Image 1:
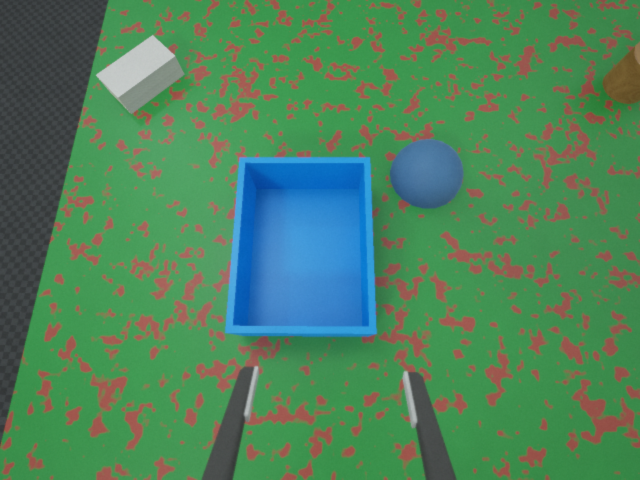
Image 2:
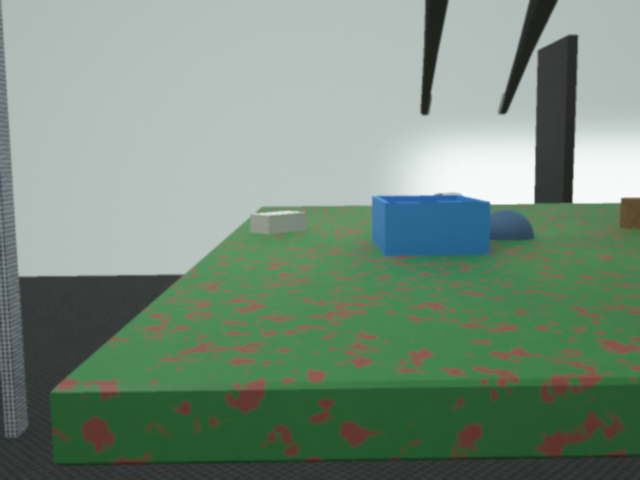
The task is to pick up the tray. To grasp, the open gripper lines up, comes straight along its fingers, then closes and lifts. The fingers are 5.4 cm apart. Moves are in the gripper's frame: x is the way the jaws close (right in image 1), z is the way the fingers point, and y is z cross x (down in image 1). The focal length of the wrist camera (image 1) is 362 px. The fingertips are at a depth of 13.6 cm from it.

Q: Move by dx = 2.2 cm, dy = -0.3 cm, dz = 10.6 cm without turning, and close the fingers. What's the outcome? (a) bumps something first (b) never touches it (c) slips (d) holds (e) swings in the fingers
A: b

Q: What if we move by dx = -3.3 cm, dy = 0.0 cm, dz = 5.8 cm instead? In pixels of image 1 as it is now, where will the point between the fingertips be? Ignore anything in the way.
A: (267, 272)

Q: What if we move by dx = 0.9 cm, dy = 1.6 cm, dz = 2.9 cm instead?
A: (349, 341)
